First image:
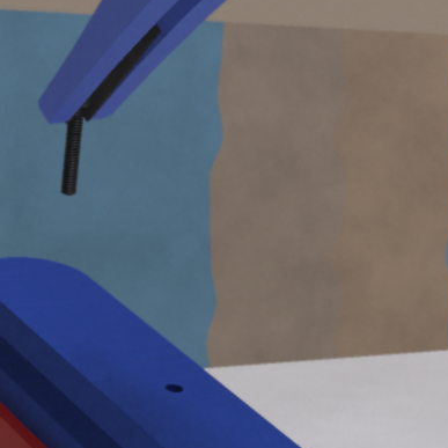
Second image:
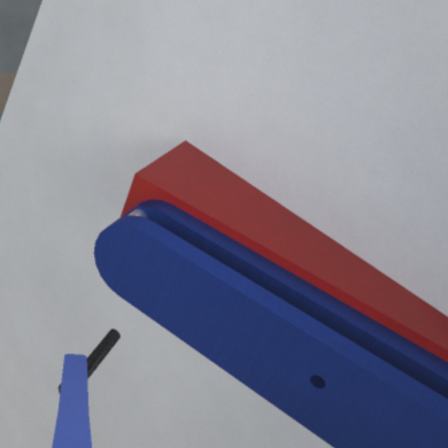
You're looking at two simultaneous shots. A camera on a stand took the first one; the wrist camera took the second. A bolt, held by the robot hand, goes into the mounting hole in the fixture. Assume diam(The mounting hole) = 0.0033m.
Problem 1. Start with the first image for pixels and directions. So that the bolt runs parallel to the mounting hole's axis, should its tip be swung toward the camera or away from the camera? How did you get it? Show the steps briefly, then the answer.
If it were straight, the bolt would be seen about 71° from end-on
It's seen about 66° from end-on
Its back end leans 71 - 66 = 5° toward the camera, so its tip points away from the camera
So: toward
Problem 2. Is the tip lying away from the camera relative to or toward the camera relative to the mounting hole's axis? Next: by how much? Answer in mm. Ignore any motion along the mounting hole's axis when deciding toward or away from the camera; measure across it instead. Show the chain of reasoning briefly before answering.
The first image: tip at (68, 192), mounting hole at (174, 388)
The second image: tip at (115, 333), mounting hole at (317, 381)
Let g be the gap along the axis, d the offset away from the first image's camera, and s the offset to the right in the first image
s ≈ -24.8 mm
In the first image it looks 33.8 mm out along the axis: 0.9 g + 0.43 d + 0.02 s = 33.8
In the second image it looks 12.3 mm out along the axis: 0.63 g - 0.51 d - 0.59 s = 12.3
Solving: g = 22.6 mm, d = 32.5 mm
So: away, 32.5 mm
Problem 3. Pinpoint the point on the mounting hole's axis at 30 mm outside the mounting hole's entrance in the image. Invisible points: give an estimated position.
(201, 235)
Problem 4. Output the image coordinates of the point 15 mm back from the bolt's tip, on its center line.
(75, 119)
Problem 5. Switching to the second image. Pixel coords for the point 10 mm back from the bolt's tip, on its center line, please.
(93, 361)
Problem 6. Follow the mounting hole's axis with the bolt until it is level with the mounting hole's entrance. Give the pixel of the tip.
(159, 288)
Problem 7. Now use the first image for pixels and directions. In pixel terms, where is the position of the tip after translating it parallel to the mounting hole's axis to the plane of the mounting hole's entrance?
(52, 299)
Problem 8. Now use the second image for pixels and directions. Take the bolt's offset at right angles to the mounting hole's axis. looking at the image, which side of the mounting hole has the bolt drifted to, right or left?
left
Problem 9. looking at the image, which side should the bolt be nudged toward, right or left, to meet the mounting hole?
right
